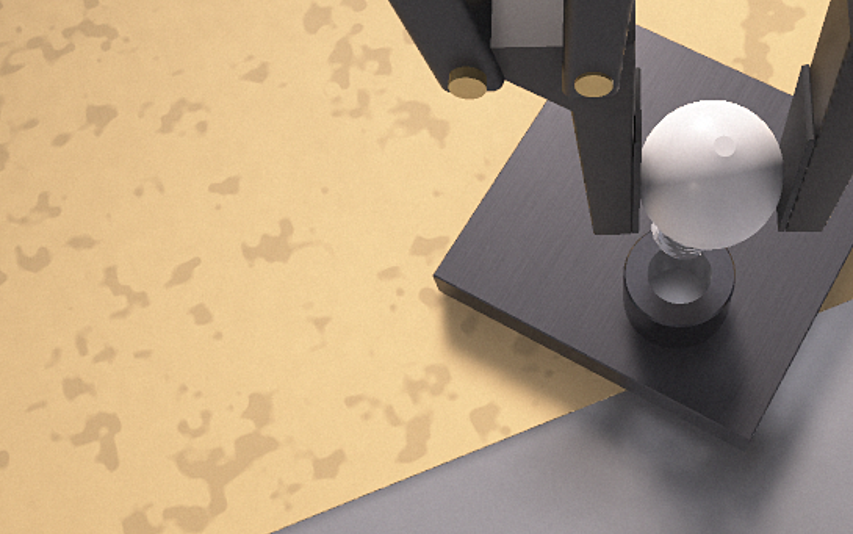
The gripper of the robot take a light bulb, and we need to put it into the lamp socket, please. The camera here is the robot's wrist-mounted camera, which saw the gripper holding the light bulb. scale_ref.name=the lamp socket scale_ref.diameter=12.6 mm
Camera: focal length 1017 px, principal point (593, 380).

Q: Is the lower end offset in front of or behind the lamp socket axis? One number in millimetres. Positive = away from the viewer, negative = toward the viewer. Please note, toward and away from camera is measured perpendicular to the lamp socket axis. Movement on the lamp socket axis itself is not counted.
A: 3.4
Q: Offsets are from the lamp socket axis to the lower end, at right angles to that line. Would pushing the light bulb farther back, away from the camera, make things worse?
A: Yes
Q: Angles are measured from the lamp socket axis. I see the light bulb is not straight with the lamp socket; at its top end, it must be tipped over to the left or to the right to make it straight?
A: It must be tipped to the left.
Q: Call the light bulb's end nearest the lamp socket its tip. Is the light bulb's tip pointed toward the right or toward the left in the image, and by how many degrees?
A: Toward the left, 7°
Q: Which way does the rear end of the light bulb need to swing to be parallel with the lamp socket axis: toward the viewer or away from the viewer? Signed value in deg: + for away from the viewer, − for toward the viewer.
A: 6
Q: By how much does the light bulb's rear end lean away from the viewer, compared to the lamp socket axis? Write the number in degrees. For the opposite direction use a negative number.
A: -6
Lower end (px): (683, 230)
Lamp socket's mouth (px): (679, 273)
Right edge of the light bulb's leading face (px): (713, 234)
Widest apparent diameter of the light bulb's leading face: 62 px
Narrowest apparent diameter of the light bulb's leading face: 58 px
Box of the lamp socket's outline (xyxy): [647, 244, 711, 303]
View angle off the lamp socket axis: 24 degrees
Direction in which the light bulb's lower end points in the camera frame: [-0.08, 0.18, 0.98]
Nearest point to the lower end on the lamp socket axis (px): (683, 246)
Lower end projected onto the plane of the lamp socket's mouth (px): (679, 257)
